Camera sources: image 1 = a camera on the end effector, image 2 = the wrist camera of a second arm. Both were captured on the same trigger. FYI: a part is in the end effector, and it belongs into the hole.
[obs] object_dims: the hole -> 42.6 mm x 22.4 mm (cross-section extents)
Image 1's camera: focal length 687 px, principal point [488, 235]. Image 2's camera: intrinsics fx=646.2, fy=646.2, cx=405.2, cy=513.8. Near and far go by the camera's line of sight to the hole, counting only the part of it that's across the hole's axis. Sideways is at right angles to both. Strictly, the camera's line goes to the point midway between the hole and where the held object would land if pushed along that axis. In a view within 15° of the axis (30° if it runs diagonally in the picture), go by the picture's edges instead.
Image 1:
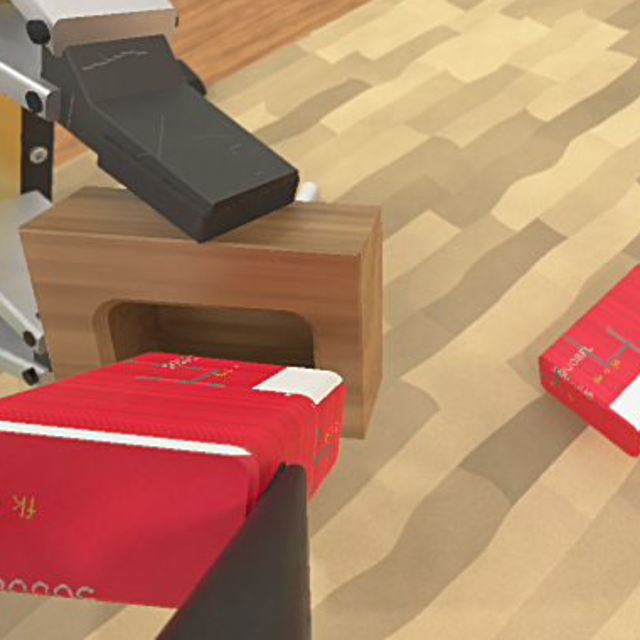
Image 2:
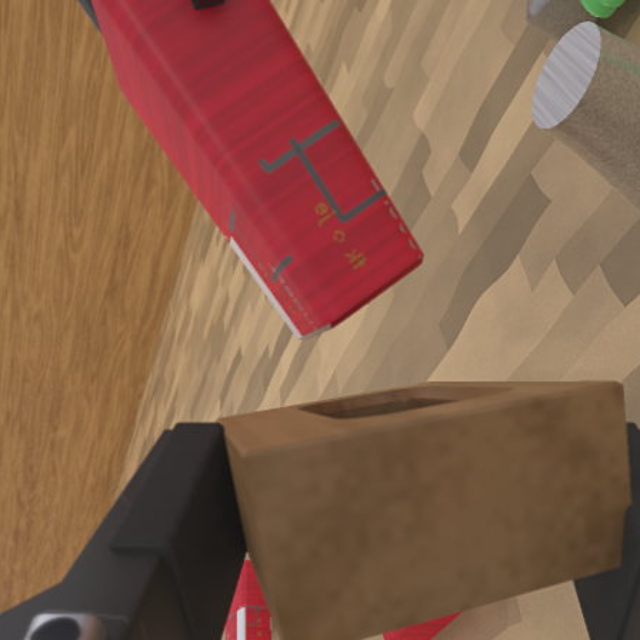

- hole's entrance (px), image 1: [209, 359]
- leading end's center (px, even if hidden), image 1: [237, 411]
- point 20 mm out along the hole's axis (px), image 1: [165, 423]
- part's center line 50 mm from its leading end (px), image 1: [82, 513]
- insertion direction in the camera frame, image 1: [0.03, -0.42, 0.91]
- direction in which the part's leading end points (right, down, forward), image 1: [-0.01, 0.02, 1.00]
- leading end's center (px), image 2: [355, 306]
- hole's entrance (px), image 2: [391, 399]
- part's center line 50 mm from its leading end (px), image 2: [160, 13]
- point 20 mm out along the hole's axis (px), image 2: [372, 270]
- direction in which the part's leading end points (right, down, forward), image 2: [0.55, 0.77, 0.33]
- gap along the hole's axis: 16 mm
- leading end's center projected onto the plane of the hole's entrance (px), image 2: [370, 398]
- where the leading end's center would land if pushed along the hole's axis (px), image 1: [265, 361]
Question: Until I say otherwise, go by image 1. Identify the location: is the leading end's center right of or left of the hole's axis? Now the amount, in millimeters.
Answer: right, 10 mm
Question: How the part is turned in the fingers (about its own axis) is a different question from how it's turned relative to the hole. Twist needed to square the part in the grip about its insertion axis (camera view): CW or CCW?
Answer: CCW
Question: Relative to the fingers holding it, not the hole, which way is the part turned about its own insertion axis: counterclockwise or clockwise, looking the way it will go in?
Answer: Clockwise
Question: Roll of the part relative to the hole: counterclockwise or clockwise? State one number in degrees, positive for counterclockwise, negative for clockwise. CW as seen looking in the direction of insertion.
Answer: -2
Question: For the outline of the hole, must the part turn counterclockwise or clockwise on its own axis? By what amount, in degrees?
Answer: counterclockwise, 2°
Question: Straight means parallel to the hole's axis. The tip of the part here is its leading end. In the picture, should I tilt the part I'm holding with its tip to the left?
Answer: Yes
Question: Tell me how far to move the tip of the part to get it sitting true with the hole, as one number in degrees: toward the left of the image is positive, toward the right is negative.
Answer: 12°
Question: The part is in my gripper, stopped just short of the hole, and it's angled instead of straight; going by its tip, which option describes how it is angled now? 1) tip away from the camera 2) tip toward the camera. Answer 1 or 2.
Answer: 1
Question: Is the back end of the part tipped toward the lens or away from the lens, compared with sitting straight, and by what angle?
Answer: Toward the lens, 23°
